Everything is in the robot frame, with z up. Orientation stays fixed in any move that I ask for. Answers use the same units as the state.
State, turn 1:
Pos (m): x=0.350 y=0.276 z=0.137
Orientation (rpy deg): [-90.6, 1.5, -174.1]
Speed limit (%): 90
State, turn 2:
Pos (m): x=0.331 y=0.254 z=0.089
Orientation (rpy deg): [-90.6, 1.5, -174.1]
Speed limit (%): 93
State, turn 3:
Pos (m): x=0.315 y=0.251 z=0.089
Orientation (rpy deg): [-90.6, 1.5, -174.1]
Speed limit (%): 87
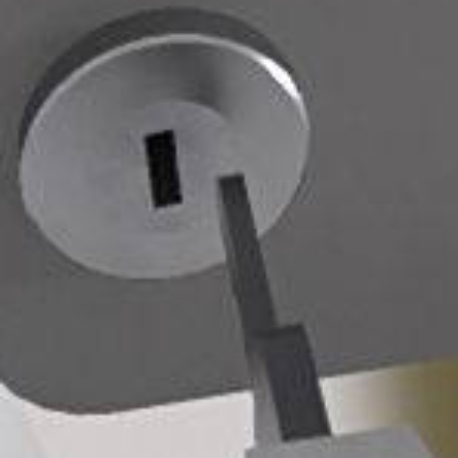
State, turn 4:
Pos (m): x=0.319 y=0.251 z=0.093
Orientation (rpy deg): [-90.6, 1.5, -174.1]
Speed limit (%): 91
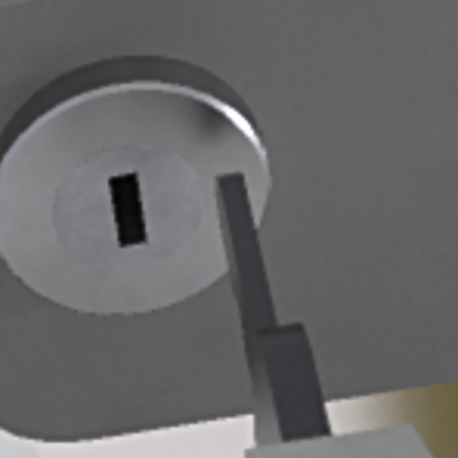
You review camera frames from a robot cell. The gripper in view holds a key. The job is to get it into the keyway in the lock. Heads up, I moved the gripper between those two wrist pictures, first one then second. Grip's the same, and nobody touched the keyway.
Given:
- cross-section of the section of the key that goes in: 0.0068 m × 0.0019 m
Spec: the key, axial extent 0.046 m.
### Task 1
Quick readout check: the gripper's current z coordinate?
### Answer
0.093 m
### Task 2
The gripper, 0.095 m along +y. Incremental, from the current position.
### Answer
x=0.000 y=0.095 z=0.000
